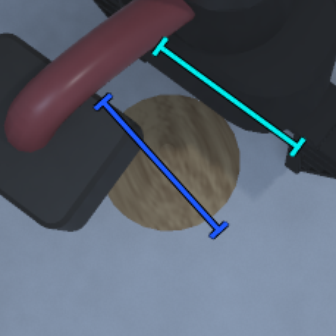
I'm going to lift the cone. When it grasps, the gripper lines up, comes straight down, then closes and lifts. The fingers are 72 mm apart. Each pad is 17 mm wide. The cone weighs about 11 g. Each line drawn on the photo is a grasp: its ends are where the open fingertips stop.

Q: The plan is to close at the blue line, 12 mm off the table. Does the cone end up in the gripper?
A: No.
